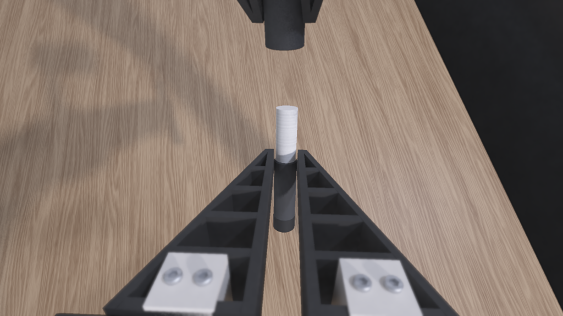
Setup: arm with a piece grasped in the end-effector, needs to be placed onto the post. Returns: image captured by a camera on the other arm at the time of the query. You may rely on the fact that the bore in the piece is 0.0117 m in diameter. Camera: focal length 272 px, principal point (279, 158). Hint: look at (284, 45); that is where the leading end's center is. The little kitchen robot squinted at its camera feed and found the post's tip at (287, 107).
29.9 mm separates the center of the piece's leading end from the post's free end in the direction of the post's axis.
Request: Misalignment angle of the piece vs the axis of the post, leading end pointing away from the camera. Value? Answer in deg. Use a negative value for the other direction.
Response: 12.5
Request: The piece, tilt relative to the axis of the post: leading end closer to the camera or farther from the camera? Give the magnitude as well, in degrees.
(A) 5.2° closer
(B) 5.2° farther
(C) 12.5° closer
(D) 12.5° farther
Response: D
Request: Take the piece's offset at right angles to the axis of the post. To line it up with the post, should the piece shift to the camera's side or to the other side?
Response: the other side
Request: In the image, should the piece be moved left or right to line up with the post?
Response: Right
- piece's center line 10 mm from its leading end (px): (284, 20)
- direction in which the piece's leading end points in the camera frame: [0.01, 0.82, 0.58]
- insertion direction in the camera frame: [-0.02, 0.92, 0.39]
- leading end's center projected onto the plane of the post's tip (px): (283, 113)
